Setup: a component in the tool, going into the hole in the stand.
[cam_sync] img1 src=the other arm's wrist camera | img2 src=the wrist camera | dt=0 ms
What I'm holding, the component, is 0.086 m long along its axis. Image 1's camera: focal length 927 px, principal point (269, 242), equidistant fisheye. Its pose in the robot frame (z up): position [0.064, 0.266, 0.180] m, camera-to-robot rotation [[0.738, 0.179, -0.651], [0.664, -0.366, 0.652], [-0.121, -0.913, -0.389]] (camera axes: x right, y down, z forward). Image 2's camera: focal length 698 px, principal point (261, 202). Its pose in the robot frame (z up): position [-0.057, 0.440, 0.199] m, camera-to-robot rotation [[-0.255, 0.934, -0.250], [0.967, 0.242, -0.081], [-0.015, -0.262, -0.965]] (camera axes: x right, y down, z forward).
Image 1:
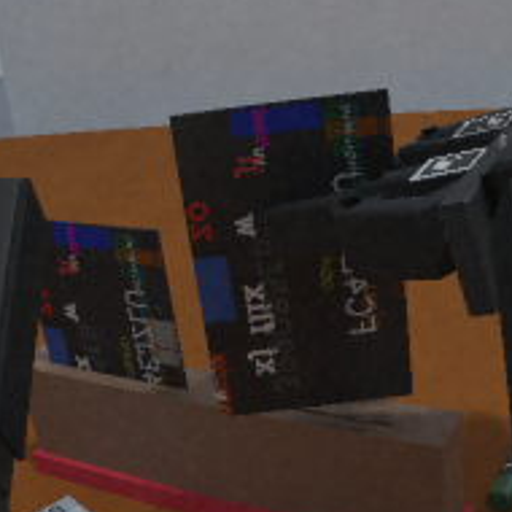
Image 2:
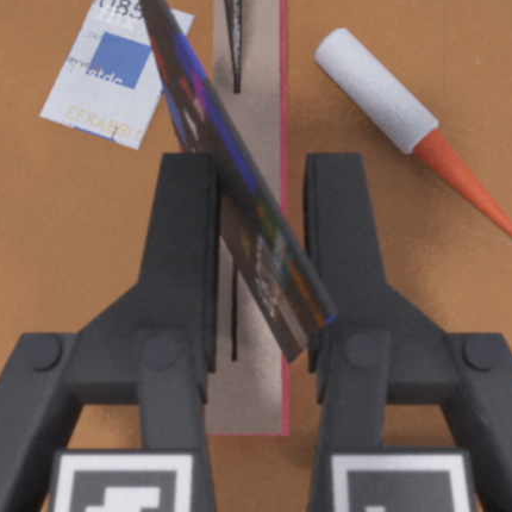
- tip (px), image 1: (316, 406)
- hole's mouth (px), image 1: (303, 409)
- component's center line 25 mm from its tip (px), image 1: (306, 326)
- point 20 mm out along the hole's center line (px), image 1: (295, 348)
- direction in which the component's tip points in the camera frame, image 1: [0.13, 0.93, 0.35]
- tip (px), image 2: (235, 259)
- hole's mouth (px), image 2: (235, 243)
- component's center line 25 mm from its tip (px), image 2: (232, 233)
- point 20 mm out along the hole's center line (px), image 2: (230, 223)
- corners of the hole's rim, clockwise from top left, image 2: (233, 139), (239, 139), (236, 355), (231, 355)
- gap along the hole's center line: 1.9 mm
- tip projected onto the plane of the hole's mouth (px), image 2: (235, 260)
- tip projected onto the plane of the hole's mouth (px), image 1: (317, 411)
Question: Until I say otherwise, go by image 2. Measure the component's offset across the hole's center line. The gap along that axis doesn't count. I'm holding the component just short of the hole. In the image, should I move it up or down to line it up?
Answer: up
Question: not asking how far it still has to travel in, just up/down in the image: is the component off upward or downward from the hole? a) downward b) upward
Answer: a
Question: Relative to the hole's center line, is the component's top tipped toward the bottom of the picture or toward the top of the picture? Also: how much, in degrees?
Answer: up, 1°
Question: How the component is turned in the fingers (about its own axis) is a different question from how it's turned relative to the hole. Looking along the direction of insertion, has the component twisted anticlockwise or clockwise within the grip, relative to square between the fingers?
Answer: anticlockwise
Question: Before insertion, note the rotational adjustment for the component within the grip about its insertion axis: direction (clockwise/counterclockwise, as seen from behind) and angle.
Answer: Clockwise, 28°
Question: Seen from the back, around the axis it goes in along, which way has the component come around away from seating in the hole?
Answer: Counterclockwise
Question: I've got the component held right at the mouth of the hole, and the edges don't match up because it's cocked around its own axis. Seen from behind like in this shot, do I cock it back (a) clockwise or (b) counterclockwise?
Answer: a
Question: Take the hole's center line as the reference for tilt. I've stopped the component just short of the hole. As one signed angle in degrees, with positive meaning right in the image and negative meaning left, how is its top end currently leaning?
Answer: 2°
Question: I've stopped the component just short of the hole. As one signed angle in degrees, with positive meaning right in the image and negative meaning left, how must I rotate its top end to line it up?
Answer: -2°
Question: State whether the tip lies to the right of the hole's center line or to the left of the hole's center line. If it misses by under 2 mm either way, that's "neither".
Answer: neither
